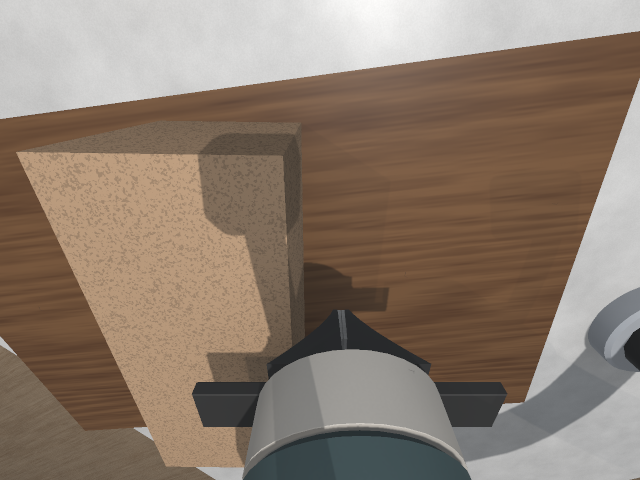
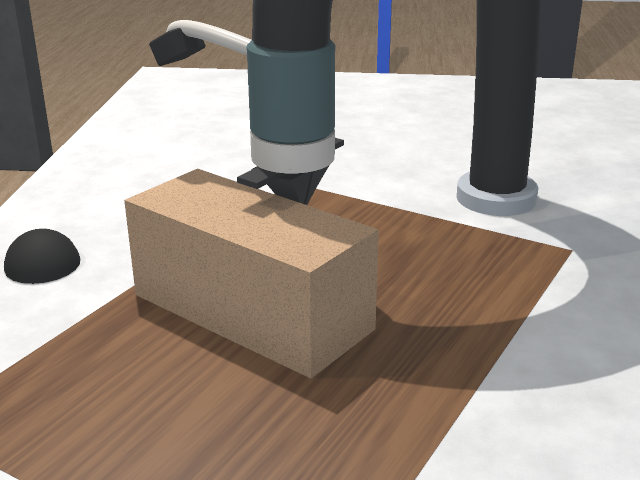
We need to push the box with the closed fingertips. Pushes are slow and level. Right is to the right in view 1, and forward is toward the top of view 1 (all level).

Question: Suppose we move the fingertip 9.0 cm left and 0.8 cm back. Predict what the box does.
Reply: It slides along with almost no turn.

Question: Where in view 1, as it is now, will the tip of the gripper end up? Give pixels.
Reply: (186, 330)

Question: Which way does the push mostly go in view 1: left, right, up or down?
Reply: left

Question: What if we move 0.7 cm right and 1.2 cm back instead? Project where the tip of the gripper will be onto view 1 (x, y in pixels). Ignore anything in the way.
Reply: (352, 335)

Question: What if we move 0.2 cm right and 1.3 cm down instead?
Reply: (342, 304)

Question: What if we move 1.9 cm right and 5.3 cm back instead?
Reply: (366, 380)

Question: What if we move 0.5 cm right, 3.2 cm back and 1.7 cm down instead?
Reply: (344, 337)

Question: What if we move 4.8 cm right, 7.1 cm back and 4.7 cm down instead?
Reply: (392, 343)

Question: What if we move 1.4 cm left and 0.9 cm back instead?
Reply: (315, 331)

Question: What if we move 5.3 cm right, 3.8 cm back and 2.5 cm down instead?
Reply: (410, 334)
